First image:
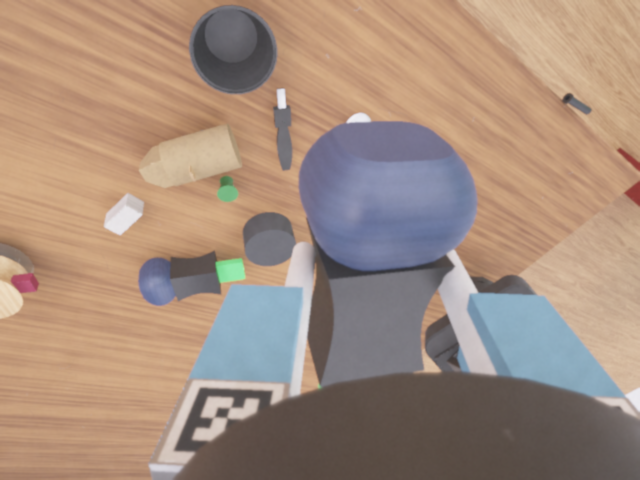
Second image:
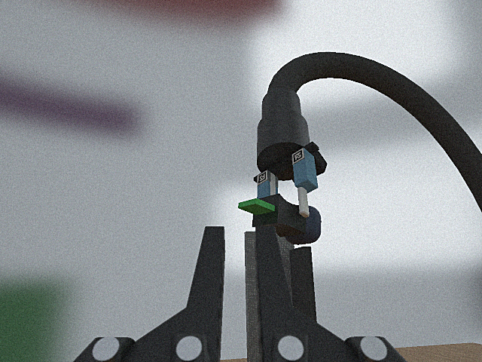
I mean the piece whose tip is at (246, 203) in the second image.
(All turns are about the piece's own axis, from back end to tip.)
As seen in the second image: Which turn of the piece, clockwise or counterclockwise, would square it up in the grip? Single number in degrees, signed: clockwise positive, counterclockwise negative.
-16
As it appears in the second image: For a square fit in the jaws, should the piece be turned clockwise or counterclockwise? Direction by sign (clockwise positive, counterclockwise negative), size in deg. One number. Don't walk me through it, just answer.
-16
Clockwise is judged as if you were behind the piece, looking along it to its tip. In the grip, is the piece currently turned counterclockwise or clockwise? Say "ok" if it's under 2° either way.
Counterclockwise
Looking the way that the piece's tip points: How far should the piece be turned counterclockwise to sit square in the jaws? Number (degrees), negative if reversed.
-16
